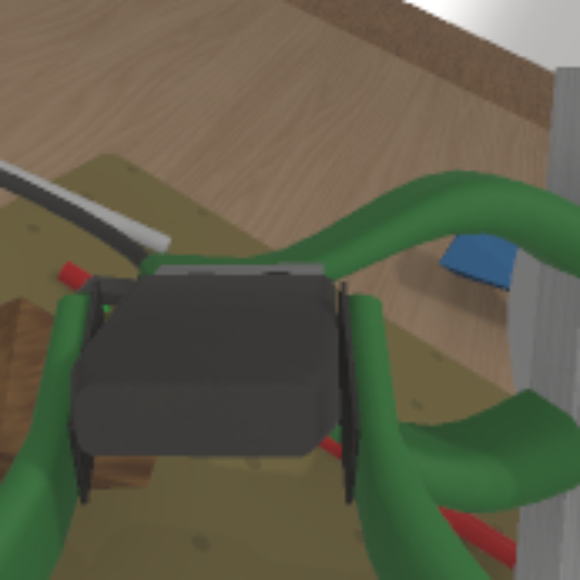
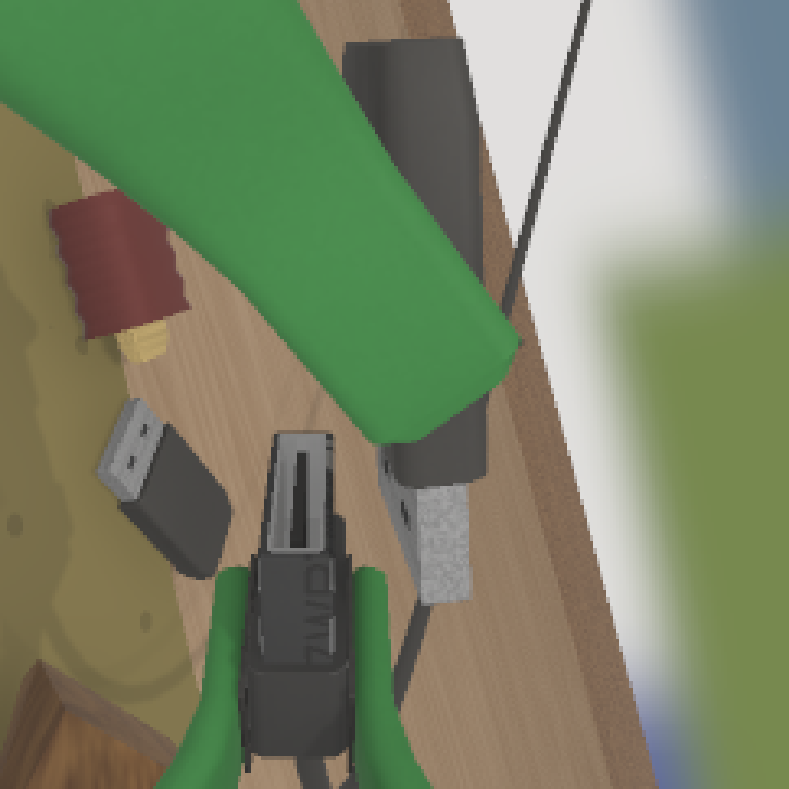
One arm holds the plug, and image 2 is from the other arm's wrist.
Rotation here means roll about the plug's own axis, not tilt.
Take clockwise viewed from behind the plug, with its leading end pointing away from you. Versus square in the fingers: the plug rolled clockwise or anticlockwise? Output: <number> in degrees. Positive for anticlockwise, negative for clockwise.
2
